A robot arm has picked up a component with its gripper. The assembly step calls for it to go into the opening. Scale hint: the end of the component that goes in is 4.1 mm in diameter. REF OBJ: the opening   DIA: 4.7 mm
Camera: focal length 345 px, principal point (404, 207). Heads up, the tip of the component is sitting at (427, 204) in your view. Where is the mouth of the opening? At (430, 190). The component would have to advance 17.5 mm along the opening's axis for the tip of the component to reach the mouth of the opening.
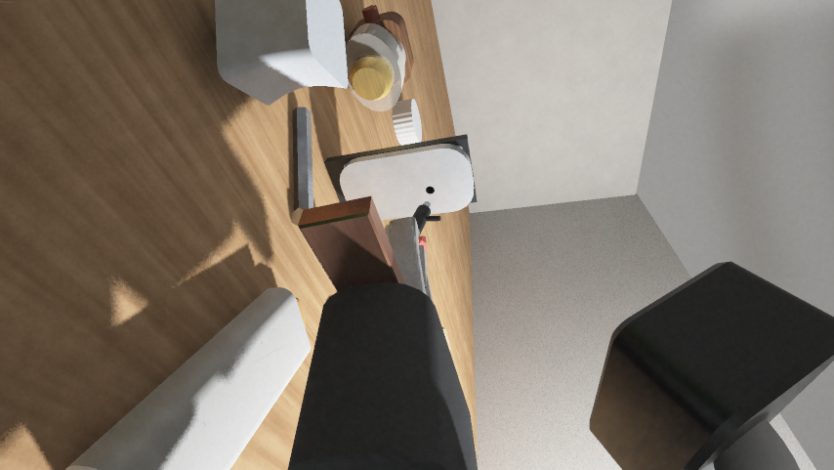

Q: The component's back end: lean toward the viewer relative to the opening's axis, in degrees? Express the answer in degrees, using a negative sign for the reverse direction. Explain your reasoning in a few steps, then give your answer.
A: Leading end at (427, 204)
10 mm back along its center line: (422, 213)
If it were straight, that would be at (425, 215)
The difference has a component of 1.1 px toward the viewer
At about 1.6 px/mm, that's 1.1 / 1.6 = 0.7 mm
Its back end leans asin(0.7 / 10) = 4° that way, so its leading end points away from the viewer
Answer: +4
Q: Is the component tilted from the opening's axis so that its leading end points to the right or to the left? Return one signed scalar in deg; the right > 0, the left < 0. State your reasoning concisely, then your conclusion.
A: Leading end at (427, 204)
10 mm back along its center line: (422, 213)
If it were straight, that would be at (425, 215)
The difference has a component of 3.1 px to the left
At about 1.96 px/mm, that's 3.1 / 1.96 = 1.6 mm
Its back end leans asin(1.6 / 10) = 9° that way, so its leading end points to the right
Answer: +9
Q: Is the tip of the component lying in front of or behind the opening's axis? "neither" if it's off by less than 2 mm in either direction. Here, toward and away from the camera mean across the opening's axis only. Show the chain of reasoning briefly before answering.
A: Leading end at (427, 204), opening at (430, 190)
Gap along the axis ≈ 17.5 mm
Pushed straight in, it lands at (430, 188)
Its miss has a component of 2.1 px toward the viewer
Scale that way ≈ 1.49 px/mm
Offset = 2.1 / 1.49 = 1.4 mm
Answer: neither
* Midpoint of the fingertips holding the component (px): (408, 238)
